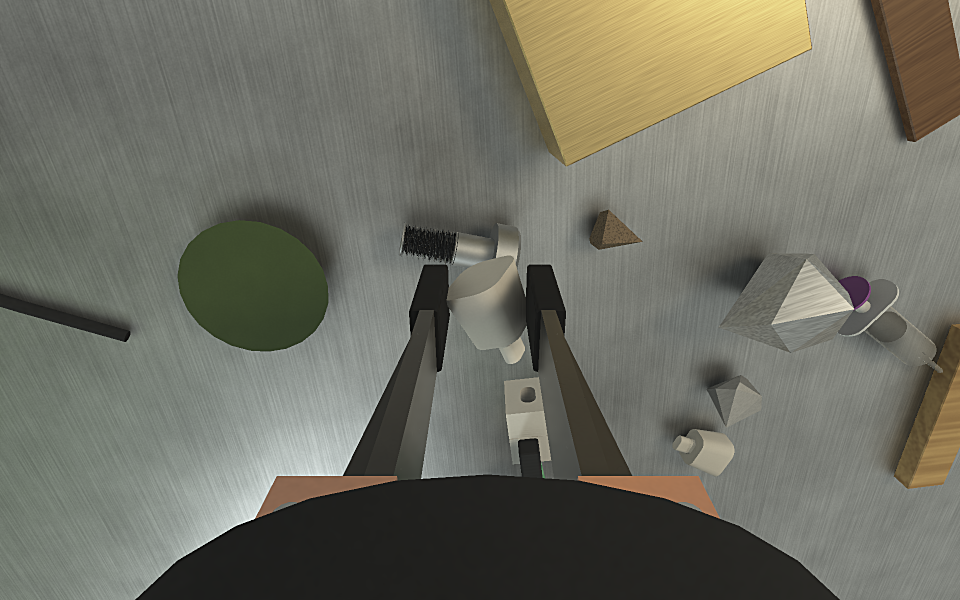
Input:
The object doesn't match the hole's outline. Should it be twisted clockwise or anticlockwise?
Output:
anticlockwise

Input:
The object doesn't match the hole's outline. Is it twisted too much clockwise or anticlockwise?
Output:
clockwise

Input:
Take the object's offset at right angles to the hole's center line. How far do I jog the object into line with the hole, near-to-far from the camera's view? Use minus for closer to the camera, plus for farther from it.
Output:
+16.9 mm

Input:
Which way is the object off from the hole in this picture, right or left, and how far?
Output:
Left, 2.6 mm

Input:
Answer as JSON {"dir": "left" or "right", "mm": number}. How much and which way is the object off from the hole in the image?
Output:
{"dir": "left", "mm": 2.6}

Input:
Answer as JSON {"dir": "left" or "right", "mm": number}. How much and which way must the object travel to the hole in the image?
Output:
{"dir": "right", "mm": 2.6}

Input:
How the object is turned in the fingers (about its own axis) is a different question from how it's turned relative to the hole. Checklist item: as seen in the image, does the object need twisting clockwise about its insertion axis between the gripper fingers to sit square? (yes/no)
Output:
No

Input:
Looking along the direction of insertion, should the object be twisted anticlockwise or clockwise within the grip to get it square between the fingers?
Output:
anticlockwise

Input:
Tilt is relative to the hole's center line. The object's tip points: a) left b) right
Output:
b

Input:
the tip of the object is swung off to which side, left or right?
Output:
right
